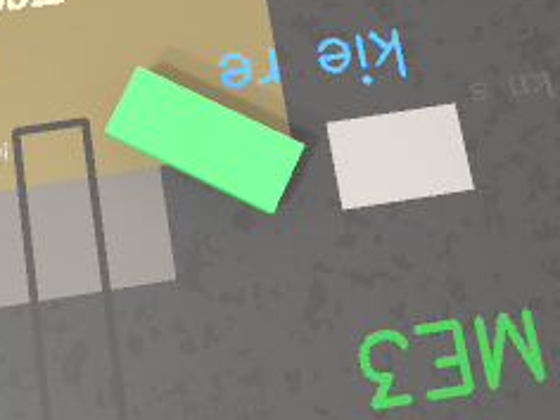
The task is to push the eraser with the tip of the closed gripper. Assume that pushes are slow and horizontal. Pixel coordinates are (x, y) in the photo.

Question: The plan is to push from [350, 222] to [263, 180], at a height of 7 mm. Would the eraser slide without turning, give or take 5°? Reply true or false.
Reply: true
